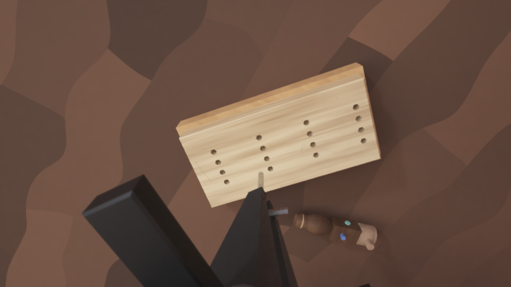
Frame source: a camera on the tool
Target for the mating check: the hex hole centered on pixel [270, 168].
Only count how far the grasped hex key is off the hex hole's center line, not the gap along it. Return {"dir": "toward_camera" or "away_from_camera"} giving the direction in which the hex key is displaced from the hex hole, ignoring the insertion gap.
{"dir": "toward_camera"}
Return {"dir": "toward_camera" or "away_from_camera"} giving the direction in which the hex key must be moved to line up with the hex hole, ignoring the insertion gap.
{"dir": "away_from_camera"}
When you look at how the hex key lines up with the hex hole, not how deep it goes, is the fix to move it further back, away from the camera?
Yes
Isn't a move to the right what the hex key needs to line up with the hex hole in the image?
Yes
